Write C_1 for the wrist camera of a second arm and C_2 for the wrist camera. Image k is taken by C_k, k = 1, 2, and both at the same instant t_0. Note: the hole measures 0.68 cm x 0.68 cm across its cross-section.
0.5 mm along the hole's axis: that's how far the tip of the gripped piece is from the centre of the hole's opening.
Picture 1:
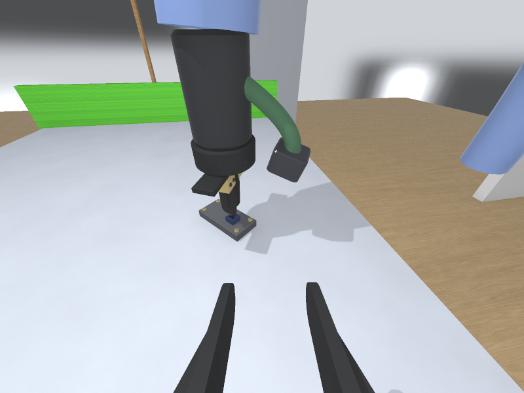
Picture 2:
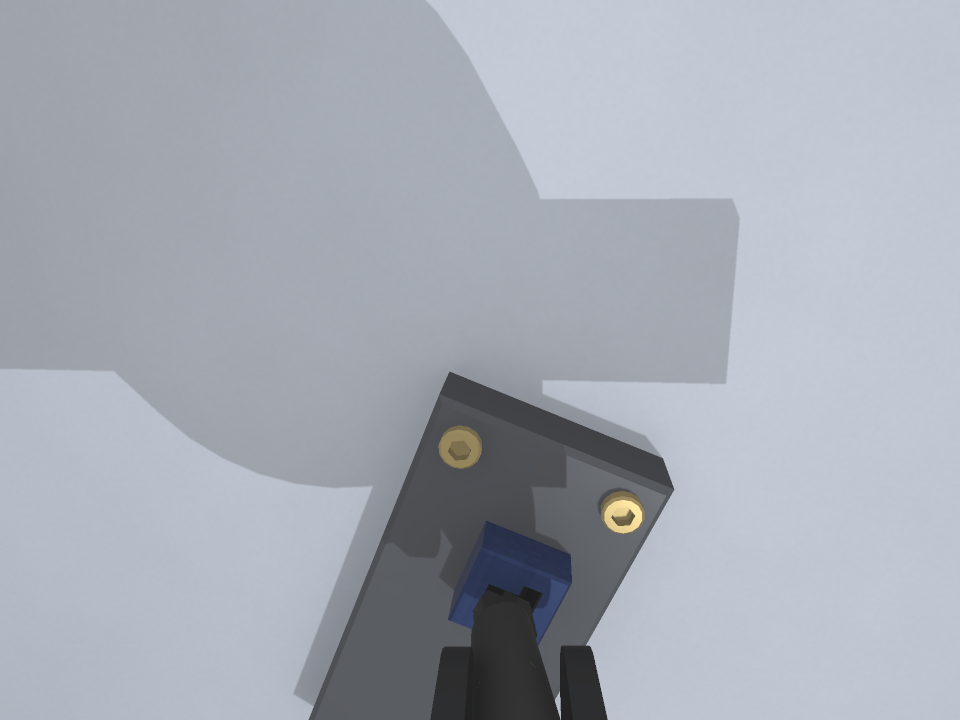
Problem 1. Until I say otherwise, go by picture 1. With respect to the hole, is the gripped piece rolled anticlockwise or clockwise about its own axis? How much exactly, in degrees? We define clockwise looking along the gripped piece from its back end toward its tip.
Clockwise, 7°
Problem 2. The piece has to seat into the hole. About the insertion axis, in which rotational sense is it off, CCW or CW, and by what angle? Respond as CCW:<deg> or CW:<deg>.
CW:7
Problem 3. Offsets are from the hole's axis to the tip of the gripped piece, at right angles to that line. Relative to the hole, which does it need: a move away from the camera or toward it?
toward
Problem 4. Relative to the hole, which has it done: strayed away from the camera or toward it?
away
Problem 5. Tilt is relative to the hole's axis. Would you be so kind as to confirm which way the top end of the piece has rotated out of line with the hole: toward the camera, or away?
Toward
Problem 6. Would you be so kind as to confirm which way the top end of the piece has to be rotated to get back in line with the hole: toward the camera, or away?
Away
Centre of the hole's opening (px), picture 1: (232, 216)
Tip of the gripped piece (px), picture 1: (234, 215)
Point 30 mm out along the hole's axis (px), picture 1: (230, 196)
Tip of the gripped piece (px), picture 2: (495, 598)
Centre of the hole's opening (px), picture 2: (508, 603)
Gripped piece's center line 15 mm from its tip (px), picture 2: (507, 674)
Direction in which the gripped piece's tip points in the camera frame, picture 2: [-0.07, -0.23, 0.97]
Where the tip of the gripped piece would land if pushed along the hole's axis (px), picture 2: (496, 595)
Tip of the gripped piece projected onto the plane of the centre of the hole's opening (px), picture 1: (234, 215)
